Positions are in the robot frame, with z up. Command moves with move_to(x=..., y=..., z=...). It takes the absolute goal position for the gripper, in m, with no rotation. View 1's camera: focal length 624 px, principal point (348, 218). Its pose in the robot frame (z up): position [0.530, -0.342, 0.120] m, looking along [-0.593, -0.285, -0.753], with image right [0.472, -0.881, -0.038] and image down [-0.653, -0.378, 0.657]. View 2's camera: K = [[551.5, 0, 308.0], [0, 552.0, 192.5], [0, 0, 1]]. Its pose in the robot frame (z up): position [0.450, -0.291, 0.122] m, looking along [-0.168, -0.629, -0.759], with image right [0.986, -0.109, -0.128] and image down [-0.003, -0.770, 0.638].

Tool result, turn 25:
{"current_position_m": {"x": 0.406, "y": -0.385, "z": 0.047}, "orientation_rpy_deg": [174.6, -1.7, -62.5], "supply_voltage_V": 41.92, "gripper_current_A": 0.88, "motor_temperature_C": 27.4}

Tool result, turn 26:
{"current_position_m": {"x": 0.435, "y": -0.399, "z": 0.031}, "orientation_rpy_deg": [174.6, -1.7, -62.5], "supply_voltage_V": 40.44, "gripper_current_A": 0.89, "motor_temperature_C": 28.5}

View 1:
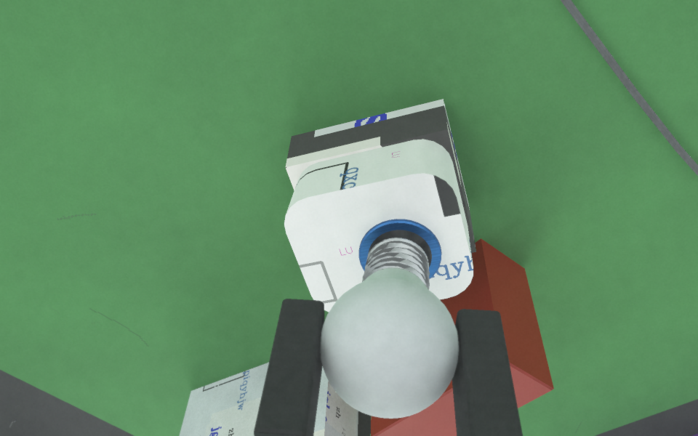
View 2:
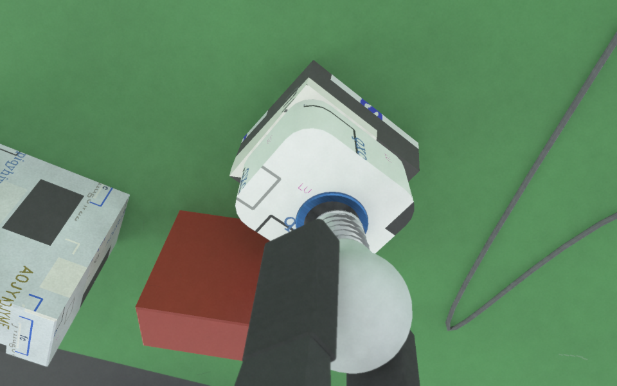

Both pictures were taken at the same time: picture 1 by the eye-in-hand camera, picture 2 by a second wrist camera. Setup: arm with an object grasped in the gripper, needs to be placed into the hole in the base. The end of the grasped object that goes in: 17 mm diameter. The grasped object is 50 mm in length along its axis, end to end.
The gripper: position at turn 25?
{"x": 0.406, "y": -0.385, "z": 0.047}
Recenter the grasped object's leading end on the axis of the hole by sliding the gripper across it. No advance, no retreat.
move_to(x=0.434, y=-0.400, z=0.031)
